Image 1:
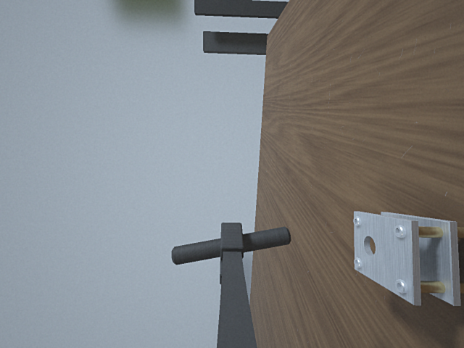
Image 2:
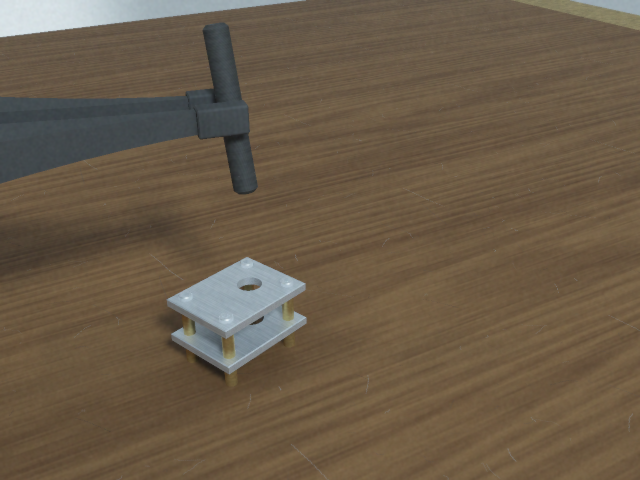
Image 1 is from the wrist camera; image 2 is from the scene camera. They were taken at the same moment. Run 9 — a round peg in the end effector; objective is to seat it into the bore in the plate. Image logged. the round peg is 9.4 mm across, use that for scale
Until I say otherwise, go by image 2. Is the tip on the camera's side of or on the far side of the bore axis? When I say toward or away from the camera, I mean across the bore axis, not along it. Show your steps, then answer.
Image 2: tip at (246, 191), bore at (249, 284)
Image 1: tip at (289, 234), bore at (369, 245)
Let g be the gap along the axis, d the offset away from image 2's camera, and s the offset to the right in image 2
s ≈ 1.3 mm
In image 2 it looks 35.1 mm out along the axis: 0.85 g + 0.52 d = 35.1
In image 1 it looks -4.9 mm across the axis (down is positive): 0.58 d - 0.82 s = -4.9
Solving: g = 45.3 mm, d = -6.6 mm
=> Camera's side
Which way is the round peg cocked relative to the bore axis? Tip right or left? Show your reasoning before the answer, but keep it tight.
Tip at (246, 191)
50 mm back along its center line: (221, 59)
If it were straight, that would be at (238, 61)
The difference has a component of 16.5 px left
At about 2.84 px/mm, that's 16.5 / 2.84 = 5.8 mm
Its rear end leans asin(5.8 / 50) = 7° that way, so its tip points right
=> Right
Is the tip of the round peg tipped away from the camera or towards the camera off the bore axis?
Towards
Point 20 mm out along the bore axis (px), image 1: (333, 245)
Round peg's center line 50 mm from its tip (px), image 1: (196, 251)
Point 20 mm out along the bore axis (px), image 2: (246, 242)
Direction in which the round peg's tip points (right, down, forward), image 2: [0.15, 0.93, 0.33]
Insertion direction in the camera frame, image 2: [0.01, 0.88, 0.48]
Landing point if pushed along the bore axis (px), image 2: (253, 292)
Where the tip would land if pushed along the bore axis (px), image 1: (373, 236)
